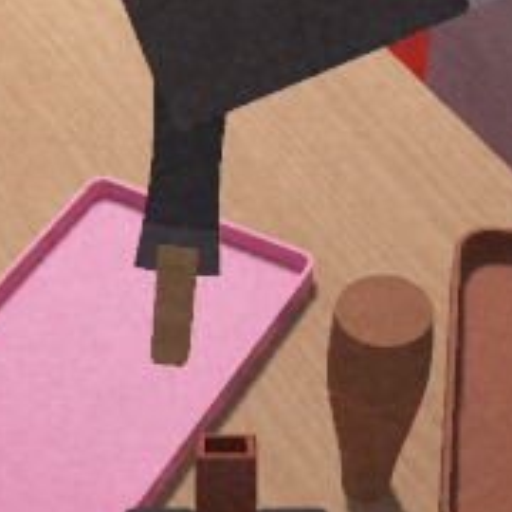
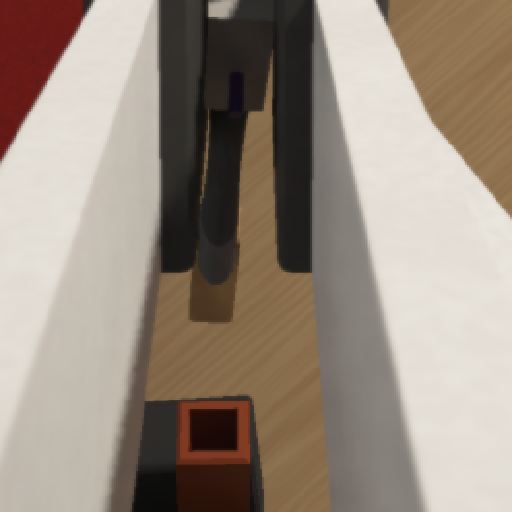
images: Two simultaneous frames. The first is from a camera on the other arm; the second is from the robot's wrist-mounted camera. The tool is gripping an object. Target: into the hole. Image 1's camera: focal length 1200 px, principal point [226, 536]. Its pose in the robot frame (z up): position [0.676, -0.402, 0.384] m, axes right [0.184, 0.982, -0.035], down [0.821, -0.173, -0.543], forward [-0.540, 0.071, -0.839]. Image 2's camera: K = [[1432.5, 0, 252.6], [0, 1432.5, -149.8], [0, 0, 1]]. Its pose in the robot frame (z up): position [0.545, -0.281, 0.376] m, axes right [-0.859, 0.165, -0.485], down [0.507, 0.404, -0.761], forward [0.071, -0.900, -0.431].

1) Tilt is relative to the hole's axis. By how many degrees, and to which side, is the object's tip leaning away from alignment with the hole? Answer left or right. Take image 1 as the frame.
6 degrees, left
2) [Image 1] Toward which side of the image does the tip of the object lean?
Left
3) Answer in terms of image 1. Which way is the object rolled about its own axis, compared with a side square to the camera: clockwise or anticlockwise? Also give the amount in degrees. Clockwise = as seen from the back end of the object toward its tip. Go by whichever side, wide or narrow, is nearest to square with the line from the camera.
Unclear from this view: somewhere between 19° clockwise and 17° anticlockwise. A closer look or another angle would help.
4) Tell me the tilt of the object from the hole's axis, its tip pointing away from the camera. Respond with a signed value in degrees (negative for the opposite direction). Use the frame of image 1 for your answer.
-4
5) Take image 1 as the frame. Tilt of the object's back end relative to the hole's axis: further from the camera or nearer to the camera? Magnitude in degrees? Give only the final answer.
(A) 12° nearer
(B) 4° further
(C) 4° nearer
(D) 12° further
B
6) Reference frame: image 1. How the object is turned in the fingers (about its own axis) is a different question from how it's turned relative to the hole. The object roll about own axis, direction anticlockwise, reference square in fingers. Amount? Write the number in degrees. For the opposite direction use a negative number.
0
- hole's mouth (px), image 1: [226, 444]
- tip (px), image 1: [169, 361]
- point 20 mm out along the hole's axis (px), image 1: [226, 280]
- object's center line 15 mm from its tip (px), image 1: [180, 230]
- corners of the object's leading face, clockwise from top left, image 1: [156, 356], [184, 359], [183, 366], [154, 364]
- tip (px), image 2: [210, 308]
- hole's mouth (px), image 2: [213, 429]
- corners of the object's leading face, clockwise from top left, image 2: [194, 294], [226, 296], [225, 323], [193, 321]
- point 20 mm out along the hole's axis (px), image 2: [210, 293]
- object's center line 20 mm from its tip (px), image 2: [222, 179]
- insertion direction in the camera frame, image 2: [0.00, 0.86, 0.52]
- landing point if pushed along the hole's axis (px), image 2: [211, 376]
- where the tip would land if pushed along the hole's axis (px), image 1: [171, 445]
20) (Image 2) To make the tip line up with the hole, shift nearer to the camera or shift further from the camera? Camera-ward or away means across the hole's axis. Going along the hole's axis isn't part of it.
nearer
